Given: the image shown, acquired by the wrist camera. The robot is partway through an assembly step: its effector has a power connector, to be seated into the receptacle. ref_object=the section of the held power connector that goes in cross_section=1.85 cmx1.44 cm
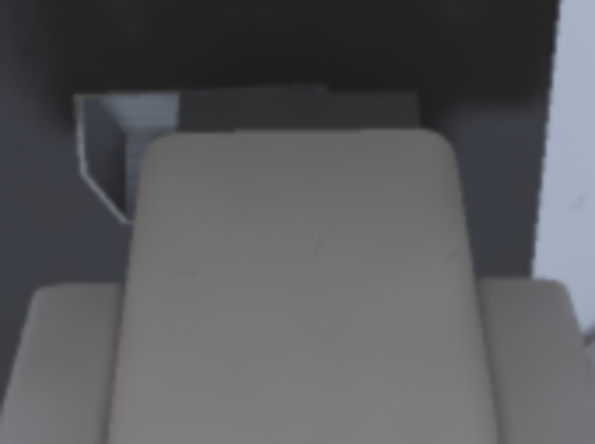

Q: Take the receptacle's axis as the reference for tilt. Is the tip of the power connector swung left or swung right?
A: It's swung right.
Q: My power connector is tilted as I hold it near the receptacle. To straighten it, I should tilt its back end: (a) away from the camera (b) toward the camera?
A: a
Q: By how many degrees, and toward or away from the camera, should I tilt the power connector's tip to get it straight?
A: 19.2 degrees, toward the camera.
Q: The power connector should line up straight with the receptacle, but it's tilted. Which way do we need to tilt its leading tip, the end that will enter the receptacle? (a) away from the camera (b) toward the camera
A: b
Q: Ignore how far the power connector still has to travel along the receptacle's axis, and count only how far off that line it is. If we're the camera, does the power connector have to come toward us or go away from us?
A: away from us
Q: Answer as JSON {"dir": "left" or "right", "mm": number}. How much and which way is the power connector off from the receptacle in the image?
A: {"dir": "right", "mm": 7.5}
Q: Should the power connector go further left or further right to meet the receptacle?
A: left
